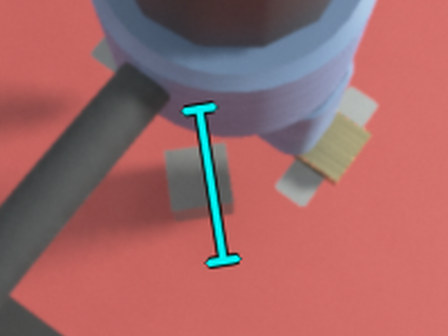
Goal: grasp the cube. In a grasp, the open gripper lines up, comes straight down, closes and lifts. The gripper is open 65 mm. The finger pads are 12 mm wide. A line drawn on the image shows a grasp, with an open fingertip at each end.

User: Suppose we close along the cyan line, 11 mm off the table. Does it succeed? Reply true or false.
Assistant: true
